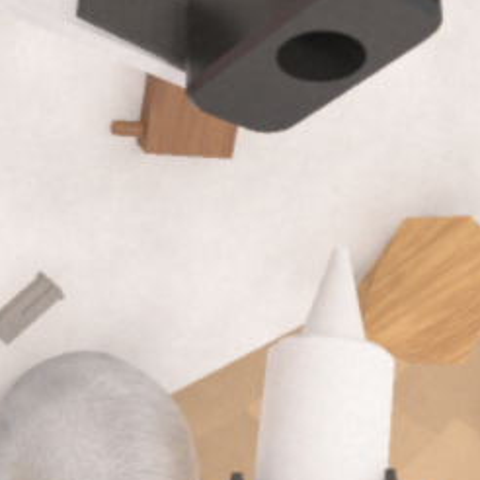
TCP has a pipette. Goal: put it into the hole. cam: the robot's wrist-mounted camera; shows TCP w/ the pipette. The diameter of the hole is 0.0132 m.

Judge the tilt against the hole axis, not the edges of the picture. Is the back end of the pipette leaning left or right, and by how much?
Left, 7°
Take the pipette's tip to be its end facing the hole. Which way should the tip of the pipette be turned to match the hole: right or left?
Left
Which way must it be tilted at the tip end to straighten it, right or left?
left
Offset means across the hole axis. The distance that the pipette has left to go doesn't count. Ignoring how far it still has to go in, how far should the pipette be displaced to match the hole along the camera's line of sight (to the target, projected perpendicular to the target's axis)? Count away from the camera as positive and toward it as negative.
-15.2 mm
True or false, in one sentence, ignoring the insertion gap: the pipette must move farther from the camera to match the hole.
False, it must not move farther from the camera.
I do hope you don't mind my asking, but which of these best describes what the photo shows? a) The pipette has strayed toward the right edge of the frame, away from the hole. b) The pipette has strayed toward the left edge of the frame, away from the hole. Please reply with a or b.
a
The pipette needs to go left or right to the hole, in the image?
Left
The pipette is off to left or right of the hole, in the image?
Right
